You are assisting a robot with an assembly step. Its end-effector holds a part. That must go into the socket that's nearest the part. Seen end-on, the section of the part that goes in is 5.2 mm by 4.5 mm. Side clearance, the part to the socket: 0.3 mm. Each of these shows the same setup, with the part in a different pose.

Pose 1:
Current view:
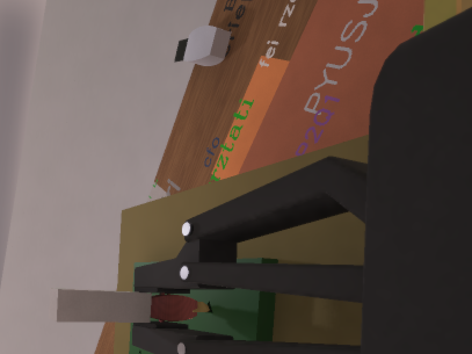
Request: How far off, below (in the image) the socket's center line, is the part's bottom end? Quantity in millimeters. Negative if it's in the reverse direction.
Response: 0.0

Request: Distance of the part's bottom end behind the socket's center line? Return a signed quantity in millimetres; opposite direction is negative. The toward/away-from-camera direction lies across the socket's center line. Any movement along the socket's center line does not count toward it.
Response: 0.2

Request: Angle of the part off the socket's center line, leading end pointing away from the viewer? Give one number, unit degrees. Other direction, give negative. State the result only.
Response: 0
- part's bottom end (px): (208, 308)
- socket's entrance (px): (208, 308)

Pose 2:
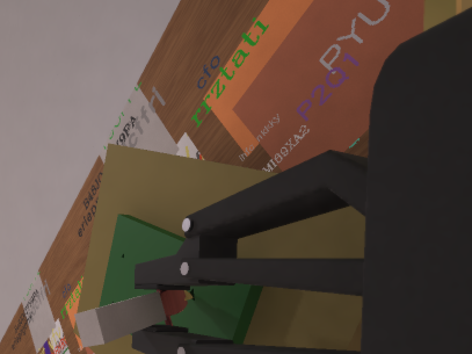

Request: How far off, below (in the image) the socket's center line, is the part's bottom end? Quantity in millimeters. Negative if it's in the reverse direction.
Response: 0.1

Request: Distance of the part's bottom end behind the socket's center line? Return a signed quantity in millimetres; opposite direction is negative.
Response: 0.1

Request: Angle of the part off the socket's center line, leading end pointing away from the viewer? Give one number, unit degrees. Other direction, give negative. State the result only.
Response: 16
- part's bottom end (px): (190, 295)
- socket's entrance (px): (191, 294)

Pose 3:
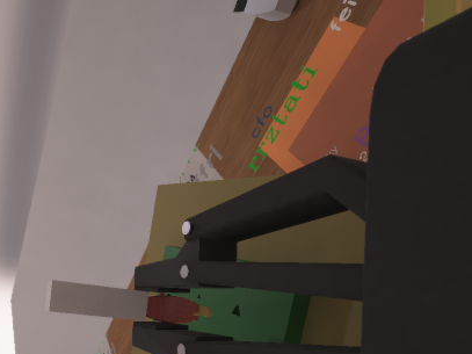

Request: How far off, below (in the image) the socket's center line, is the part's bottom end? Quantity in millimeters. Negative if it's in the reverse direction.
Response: 2.0

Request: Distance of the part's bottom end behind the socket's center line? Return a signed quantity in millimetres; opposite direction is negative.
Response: 1.8

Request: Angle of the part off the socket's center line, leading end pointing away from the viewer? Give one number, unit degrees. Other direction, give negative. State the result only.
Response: -5
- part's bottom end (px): (211, 313)
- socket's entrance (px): (236, 311)

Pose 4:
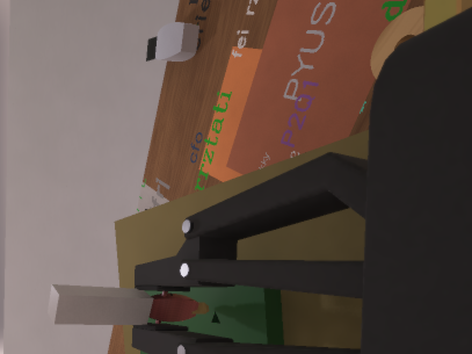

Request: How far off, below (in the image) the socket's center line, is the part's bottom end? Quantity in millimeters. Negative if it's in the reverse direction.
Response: -5.1

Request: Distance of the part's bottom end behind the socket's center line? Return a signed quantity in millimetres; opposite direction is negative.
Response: 1.9

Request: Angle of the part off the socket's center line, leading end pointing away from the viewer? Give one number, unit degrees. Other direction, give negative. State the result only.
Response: 1
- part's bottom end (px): (208, 308)
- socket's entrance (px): (215, 319)

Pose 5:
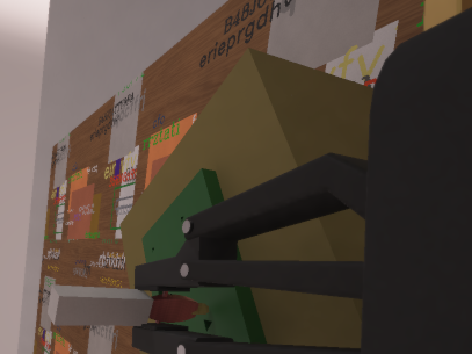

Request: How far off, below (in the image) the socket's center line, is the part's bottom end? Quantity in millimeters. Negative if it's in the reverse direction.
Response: -6.9

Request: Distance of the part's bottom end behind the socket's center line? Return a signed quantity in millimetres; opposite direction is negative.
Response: -1.1

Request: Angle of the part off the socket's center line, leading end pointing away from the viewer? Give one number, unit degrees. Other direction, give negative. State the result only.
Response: 1
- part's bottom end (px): (208, 309)
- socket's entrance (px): (207, 324)

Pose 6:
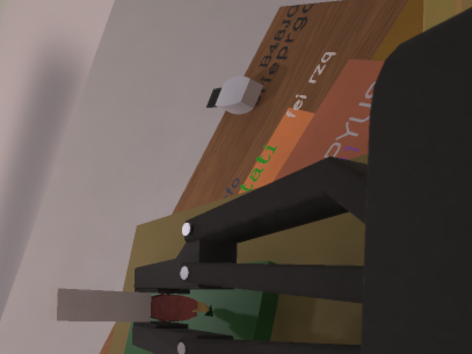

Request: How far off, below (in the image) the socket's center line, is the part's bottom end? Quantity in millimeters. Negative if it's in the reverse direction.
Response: -1.3

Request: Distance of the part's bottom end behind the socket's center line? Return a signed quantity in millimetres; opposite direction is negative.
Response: -0.2

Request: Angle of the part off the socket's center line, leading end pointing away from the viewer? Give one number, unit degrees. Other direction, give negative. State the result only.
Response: 2
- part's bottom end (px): (208, 308)
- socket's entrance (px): (209, 312)
